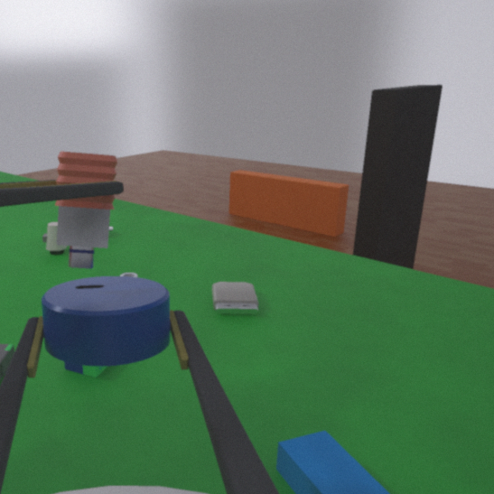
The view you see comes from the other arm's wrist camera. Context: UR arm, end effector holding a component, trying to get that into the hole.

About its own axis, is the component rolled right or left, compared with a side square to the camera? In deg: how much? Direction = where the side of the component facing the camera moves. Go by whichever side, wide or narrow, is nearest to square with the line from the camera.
right, 0.3°
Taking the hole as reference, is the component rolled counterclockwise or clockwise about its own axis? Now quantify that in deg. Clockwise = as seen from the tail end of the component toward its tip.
counterclockwise, 1.9°
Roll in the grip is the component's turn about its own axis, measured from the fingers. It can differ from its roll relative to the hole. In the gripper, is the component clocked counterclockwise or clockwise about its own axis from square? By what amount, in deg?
clockwise, 26.0°
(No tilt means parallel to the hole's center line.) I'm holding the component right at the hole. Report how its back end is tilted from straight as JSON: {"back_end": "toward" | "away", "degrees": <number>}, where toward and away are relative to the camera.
{"back_end": "away", "degrees": 3.2}
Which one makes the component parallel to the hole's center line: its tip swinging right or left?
right
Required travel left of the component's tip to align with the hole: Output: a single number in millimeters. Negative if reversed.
-3.0
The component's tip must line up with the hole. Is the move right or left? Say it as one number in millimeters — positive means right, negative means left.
3.0
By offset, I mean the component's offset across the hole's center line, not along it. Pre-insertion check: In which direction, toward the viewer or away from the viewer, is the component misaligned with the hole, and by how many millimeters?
Toward the viewer, 3.6 mm
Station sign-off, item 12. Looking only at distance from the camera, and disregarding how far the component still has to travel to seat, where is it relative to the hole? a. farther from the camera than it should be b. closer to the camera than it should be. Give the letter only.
b
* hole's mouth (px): (89, 286)
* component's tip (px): (80, 267)
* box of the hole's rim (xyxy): [75, 284, 103, 288]
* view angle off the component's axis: 79.8°
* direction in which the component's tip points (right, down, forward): [-0.08, 0.99, 0.14]
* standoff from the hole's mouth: 8.4 mm
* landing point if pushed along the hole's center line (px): (81, 289)
